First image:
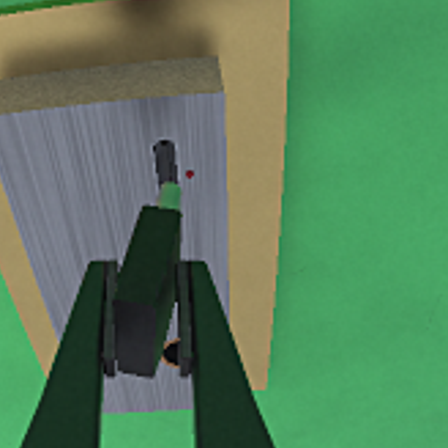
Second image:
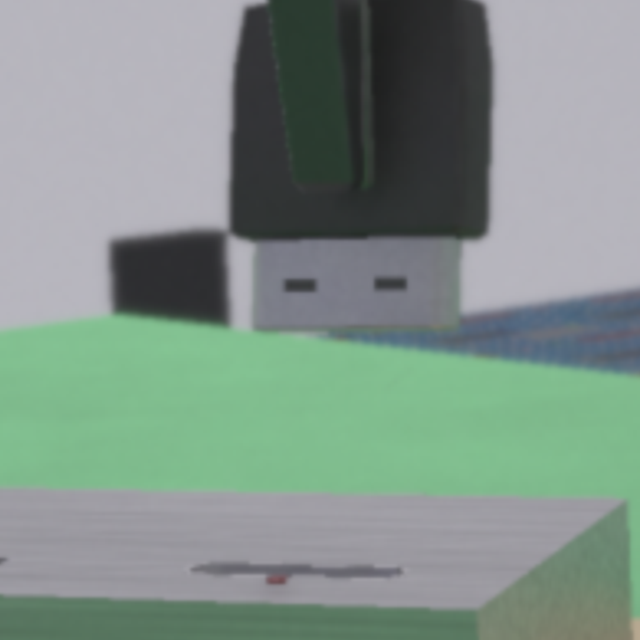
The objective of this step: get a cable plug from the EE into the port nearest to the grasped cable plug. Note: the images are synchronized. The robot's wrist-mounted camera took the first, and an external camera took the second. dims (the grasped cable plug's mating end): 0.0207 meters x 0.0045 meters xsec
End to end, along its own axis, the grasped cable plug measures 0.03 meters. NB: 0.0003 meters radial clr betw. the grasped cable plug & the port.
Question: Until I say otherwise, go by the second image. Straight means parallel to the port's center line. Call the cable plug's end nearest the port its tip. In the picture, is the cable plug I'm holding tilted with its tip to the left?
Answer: Yes
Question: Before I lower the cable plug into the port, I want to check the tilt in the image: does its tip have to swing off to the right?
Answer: Yes
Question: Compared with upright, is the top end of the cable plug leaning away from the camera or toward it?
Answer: away
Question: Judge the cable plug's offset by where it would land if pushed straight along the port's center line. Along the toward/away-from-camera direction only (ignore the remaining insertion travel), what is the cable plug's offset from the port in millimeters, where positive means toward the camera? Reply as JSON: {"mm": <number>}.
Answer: {"mm": 3.0}
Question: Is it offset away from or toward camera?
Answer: Toward
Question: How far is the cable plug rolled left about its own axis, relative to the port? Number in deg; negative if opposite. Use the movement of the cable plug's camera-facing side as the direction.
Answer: 6
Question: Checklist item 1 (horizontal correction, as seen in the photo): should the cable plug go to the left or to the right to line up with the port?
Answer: Left
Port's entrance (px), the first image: [167, 175]
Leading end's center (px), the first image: [170, 220]
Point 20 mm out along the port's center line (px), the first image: [169, 234]
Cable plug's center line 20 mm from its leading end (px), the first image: [148, 295]
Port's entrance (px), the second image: [296, 570]
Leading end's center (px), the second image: [354, 330]
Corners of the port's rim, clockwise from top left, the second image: [182, 573], [201, 562], [410, 568], [394, 579]
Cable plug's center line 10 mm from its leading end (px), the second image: [357, 223]
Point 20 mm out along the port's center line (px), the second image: [286, 361]
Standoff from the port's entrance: 23.0 mm
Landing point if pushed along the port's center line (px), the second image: [364, 574]
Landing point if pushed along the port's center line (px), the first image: [167, 151]
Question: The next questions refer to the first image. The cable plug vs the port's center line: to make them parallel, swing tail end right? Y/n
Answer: Yes
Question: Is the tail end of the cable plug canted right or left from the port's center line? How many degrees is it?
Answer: Left, 13 degrees
